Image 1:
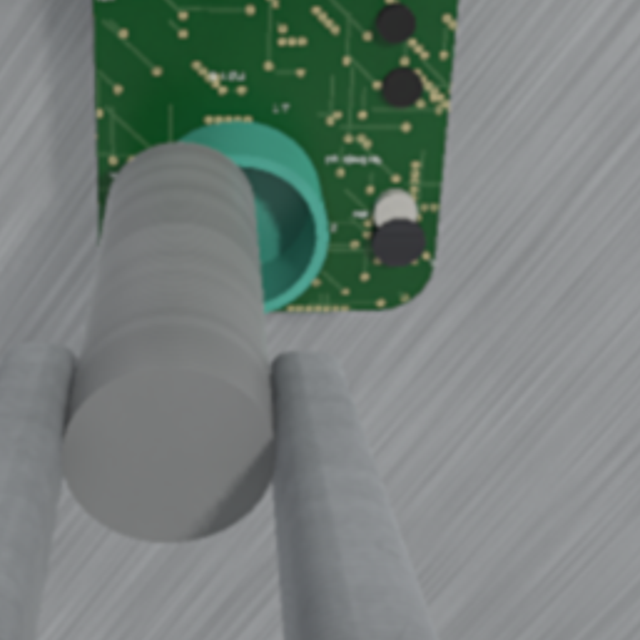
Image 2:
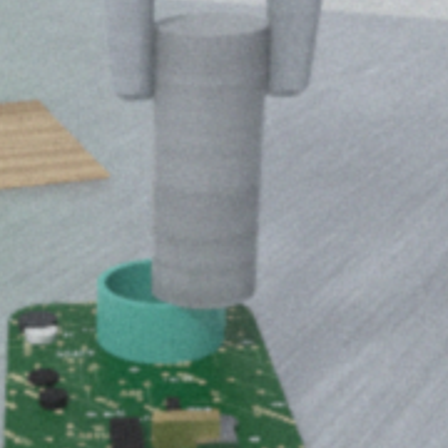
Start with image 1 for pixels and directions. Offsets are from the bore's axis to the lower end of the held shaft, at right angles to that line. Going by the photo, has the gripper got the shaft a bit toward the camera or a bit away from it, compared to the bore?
A bit toward the camera, 4.1 mm.
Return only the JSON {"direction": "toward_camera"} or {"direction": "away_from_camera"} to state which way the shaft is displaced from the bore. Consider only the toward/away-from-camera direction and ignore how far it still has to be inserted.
{"direction": "toward_camera"}
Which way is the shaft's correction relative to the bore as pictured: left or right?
Right
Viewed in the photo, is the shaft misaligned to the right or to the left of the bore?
Left
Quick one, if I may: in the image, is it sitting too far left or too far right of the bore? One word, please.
left
